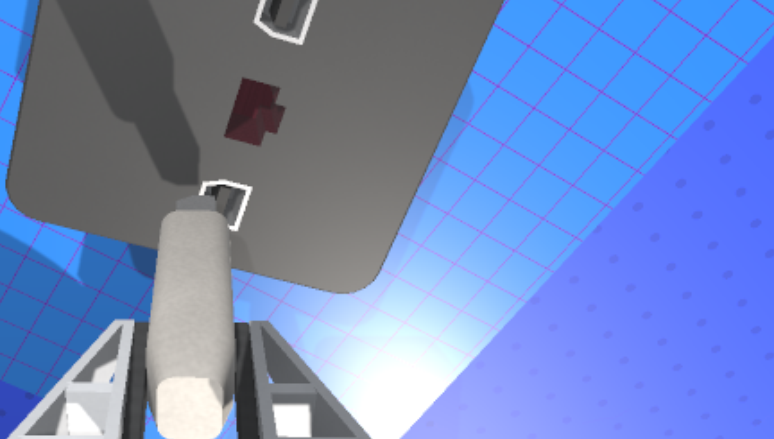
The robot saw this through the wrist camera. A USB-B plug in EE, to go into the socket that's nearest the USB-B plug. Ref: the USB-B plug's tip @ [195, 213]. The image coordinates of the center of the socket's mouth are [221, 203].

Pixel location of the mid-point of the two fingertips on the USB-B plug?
[191, 335]
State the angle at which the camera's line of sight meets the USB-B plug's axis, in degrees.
29
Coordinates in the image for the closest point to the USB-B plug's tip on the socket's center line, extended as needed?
[221, 216]
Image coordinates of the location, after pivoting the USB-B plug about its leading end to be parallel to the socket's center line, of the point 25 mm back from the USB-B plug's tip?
[193, 288]
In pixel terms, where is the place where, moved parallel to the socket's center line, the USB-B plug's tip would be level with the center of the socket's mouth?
[196, 200]
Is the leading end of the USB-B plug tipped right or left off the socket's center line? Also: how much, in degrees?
0 deg
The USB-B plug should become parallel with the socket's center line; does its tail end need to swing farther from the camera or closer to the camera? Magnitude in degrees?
0 deg
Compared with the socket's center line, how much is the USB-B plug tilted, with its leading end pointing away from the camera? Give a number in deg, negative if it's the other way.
0
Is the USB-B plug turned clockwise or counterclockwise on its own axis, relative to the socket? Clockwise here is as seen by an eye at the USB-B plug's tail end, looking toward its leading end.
counterclockwise
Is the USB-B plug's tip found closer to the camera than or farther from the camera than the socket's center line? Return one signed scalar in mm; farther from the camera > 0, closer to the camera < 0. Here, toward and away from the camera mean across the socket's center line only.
-1
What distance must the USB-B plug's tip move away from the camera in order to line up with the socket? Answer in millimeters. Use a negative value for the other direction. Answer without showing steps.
1
